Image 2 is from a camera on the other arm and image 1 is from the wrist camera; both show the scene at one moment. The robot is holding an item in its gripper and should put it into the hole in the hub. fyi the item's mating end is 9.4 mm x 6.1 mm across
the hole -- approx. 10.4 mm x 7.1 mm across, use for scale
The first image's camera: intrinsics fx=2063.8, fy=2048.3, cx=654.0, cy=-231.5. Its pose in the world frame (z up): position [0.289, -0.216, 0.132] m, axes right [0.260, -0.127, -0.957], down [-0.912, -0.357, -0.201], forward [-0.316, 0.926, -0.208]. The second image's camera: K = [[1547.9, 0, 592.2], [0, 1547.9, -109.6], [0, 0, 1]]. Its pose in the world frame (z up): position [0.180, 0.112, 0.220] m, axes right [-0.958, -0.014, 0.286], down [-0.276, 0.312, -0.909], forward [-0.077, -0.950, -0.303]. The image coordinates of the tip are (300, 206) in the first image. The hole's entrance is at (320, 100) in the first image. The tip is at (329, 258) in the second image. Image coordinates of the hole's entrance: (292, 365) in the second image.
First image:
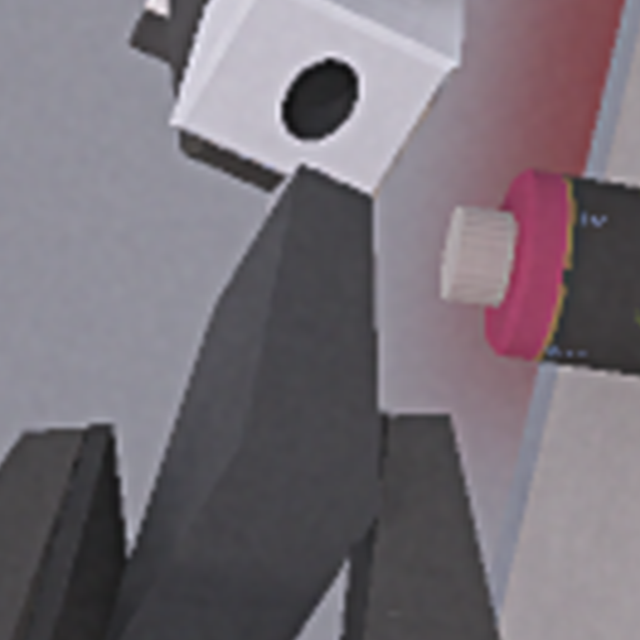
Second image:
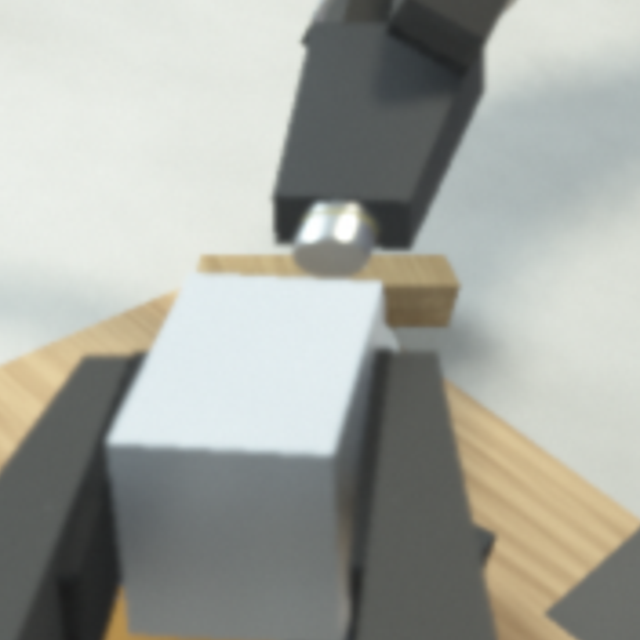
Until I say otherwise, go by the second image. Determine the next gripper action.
It's lined up and straight, so slide it straight in.
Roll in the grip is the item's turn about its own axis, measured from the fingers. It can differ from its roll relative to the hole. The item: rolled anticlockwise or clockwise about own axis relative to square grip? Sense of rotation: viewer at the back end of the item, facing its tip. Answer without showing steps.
clockwise
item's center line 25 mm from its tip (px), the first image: (270, 375)
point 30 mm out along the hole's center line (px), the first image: (289, 272)
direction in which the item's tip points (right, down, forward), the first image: [-0.06, -0.35, 0.93]
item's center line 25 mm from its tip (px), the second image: (367, 148)
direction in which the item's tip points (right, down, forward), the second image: [-0.04, 0.37, -0.93]
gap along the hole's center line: 19.6 mm
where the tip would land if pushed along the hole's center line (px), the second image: (292, 365)
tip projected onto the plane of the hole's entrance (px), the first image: (320, 100)
